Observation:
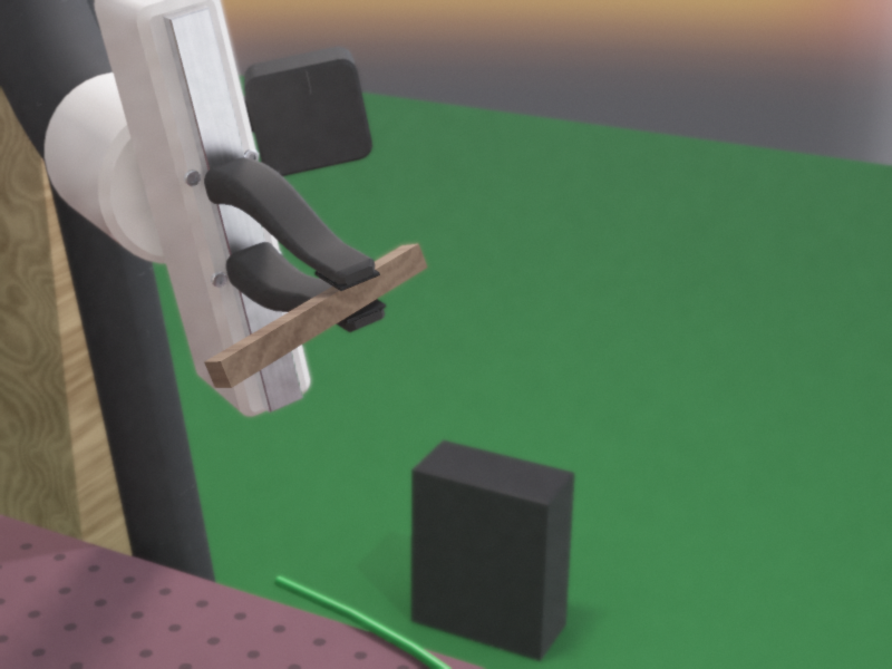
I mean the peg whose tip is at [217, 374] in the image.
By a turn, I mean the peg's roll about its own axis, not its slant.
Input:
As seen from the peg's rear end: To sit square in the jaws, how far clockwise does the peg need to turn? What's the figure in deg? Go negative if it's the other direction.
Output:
-15

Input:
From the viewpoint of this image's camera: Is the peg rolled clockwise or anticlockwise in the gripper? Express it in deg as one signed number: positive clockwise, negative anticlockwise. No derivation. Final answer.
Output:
-15

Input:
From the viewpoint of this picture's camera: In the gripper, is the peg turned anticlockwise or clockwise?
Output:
Anticlockwise

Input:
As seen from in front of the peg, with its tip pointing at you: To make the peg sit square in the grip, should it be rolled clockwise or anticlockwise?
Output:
Clockwise
